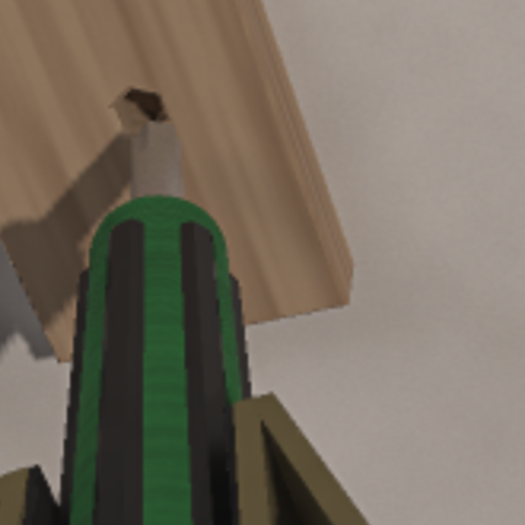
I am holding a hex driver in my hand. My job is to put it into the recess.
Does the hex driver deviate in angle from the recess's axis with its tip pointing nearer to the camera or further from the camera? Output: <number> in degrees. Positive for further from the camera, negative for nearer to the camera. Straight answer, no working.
+10
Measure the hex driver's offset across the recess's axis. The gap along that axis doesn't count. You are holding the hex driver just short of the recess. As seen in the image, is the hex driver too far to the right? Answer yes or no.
Yes
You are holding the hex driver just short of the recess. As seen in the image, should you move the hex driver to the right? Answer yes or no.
No
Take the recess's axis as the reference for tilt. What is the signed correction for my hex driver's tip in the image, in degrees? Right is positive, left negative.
8°
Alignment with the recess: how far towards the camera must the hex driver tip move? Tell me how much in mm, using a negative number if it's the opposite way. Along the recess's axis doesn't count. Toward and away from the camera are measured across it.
-1.8
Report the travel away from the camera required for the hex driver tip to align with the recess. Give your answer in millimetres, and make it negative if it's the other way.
+1.8
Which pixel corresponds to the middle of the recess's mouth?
[139, 115]
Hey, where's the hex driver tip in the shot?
[157, 141]
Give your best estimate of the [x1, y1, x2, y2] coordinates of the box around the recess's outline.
[114, 93, 164, 137]
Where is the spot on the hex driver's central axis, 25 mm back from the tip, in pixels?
[157, 219]
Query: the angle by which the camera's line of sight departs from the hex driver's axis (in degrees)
22
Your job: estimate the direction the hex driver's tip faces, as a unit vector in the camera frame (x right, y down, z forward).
[0.01, -0.44, 0.90]
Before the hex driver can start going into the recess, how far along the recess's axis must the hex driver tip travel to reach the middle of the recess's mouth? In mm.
8.1 mm
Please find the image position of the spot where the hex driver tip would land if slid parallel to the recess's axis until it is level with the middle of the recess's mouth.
[167, 114]
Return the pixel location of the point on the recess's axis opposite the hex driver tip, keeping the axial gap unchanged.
[128, 142]
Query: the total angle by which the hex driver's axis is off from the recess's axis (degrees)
12
